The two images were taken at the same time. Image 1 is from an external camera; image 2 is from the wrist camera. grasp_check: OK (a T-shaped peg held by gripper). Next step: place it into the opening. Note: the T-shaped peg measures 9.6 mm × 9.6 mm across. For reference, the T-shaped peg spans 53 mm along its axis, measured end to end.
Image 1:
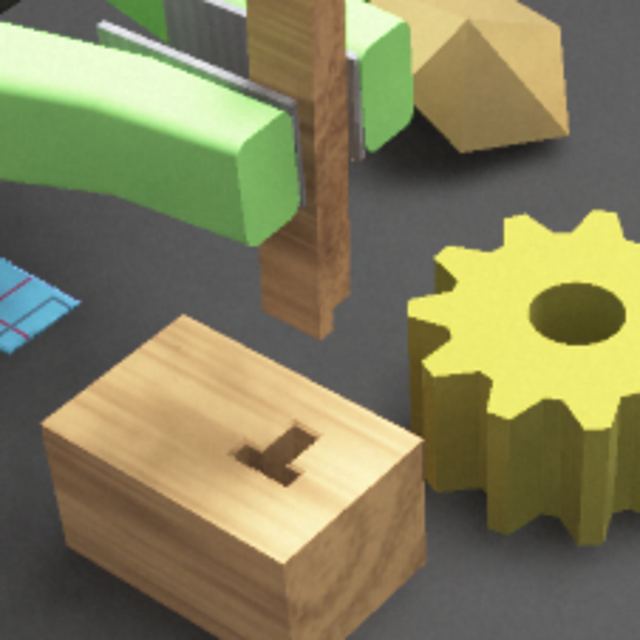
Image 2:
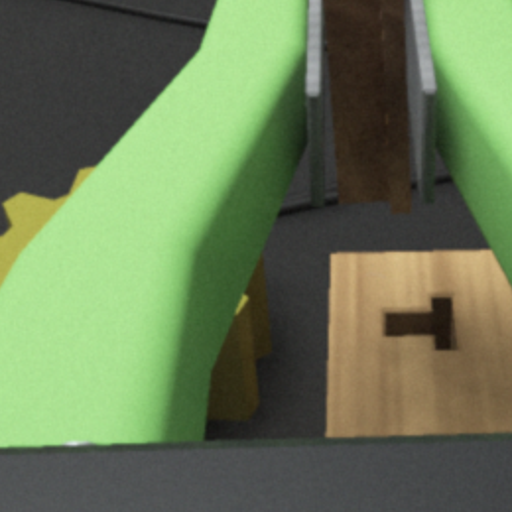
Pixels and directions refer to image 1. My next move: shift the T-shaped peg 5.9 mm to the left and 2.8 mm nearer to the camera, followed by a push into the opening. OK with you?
No. Tilt the T-shaped peg's rear end 2° to the left, pivoting on its tip. Then make that move, and slide it straight in.
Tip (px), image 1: (314, 306)
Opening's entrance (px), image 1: (282, 448)
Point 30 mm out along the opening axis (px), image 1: (265, 274)
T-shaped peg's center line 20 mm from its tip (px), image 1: (310, 178)
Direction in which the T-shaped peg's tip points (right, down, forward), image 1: [-0.02, 0.66, 0.75]
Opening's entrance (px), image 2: (419, 321)
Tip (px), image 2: (374, 192)
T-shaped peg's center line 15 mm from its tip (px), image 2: (368, 99)
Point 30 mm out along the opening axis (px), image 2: (420, 154)
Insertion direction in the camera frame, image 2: [0.03, 0.87, 0.49]
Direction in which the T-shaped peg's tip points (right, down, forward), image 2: [0.05, 0.88, 0.47]
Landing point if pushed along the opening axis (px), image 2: (376, 309)
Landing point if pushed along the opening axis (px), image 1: (324, 431)
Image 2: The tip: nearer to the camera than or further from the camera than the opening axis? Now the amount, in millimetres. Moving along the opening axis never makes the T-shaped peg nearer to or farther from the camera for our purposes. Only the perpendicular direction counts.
2.1 mm further
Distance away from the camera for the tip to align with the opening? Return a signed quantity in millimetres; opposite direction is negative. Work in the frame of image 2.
-2.1
